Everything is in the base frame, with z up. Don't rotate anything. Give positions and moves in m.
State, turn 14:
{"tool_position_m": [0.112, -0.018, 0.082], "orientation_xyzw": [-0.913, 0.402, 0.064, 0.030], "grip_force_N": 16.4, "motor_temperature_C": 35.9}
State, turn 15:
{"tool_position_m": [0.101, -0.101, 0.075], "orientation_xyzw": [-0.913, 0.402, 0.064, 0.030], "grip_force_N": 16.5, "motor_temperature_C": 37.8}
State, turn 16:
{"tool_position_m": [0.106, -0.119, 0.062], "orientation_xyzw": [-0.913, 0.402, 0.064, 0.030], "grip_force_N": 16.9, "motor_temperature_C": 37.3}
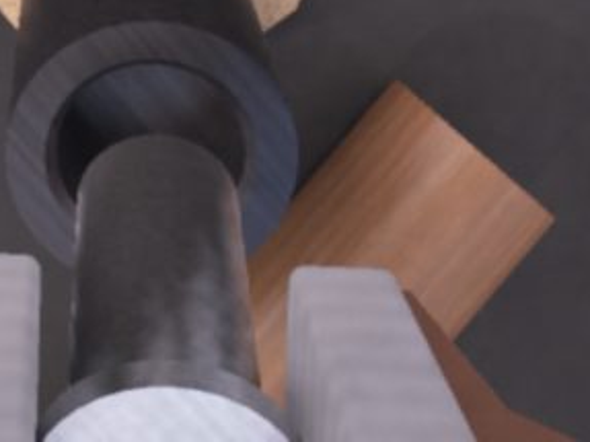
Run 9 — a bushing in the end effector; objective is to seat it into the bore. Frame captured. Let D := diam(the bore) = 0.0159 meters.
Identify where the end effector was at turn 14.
[0.112, -0.018, 0.082]

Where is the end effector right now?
[0.106, -0.119, 0.062]
